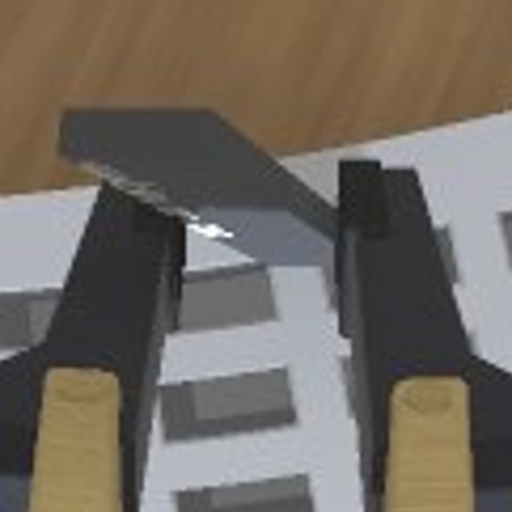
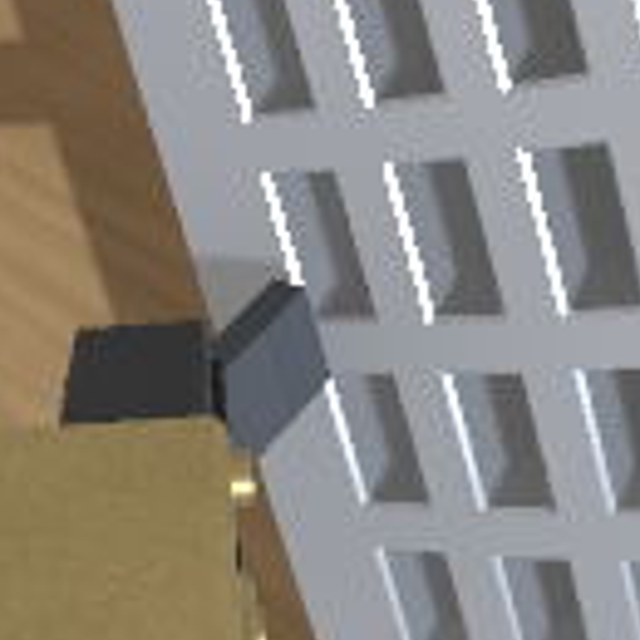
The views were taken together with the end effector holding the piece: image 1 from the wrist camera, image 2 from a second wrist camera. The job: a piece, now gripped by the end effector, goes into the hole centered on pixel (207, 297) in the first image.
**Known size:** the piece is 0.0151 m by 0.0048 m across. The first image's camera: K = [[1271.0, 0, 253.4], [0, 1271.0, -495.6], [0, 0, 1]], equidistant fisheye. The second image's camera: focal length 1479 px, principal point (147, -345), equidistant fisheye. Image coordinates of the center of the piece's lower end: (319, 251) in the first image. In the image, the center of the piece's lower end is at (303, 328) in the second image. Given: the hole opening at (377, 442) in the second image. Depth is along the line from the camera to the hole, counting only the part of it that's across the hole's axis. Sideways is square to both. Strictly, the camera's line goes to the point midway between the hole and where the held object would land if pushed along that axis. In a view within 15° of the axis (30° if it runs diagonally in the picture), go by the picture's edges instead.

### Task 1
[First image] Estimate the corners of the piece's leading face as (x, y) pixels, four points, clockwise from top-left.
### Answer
(270, 236), (370, 234), (369, 265), (269, 266)
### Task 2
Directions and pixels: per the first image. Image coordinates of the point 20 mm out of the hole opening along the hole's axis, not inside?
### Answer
(191, 295)
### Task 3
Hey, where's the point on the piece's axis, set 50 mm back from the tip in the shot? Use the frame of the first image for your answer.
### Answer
(218, 188)
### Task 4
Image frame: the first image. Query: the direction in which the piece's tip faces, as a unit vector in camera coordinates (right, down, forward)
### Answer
[0.27, 0.65, 0.71]
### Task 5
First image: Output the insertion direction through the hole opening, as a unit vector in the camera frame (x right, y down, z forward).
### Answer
[0.07, 0.59, 0.80]
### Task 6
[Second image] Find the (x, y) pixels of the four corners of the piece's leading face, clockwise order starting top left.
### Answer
(274, 277), (306, 285), (332, 377), (301, 368)
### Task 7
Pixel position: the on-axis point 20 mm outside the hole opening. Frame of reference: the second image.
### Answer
(290, 530)
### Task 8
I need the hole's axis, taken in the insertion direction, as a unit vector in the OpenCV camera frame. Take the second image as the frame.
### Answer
[0.60, -0.12, 0.79]
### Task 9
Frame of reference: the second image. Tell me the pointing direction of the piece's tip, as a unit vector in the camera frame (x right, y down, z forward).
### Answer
[0.63, -0.33, 0.70]
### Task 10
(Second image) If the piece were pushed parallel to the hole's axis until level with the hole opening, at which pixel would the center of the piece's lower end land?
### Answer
(312, 321)
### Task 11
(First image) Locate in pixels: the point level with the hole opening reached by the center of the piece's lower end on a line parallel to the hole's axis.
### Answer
(319, 251)
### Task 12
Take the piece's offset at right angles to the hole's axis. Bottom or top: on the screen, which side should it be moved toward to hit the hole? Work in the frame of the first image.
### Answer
bottom
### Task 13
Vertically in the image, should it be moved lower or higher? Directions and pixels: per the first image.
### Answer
Lower
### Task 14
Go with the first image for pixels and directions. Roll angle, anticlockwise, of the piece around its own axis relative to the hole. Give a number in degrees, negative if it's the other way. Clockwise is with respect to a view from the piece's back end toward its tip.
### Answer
-11.3
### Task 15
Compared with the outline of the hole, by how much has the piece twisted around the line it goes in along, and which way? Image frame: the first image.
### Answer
Clockwise, 11.3°.
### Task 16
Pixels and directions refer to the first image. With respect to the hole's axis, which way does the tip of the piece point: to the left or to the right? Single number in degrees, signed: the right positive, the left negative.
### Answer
12.0
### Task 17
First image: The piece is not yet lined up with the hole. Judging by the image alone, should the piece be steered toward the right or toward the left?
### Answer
Toward the left
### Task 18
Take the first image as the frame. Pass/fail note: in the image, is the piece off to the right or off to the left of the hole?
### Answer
Off to the right
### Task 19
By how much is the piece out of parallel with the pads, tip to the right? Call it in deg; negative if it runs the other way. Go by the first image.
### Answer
15.8
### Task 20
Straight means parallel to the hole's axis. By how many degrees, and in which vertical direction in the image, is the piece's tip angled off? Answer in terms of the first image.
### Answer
5.8° down
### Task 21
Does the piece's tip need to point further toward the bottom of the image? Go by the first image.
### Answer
No
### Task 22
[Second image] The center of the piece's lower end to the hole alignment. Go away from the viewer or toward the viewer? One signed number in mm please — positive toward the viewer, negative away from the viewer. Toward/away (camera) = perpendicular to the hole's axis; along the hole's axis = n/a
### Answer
-7.2
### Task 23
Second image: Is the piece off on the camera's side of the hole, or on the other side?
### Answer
the camera's side
